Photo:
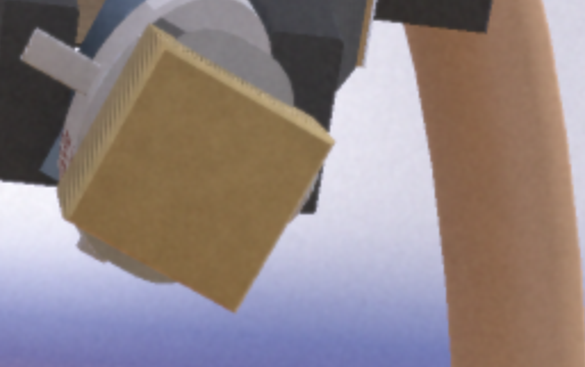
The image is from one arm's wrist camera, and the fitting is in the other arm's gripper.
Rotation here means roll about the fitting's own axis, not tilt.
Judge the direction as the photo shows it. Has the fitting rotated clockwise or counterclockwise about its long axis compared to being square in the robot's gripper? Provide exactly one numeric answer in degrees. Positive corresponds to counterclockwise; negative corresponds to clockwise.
-23
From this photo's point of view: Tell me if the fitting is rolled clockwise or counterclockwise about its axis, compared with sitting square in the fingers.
clockwise
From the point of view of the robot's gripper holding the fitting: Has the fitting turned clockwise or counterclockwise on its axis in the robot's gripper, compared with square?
counterclockwise
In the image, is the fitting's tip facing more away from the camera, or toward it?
toward
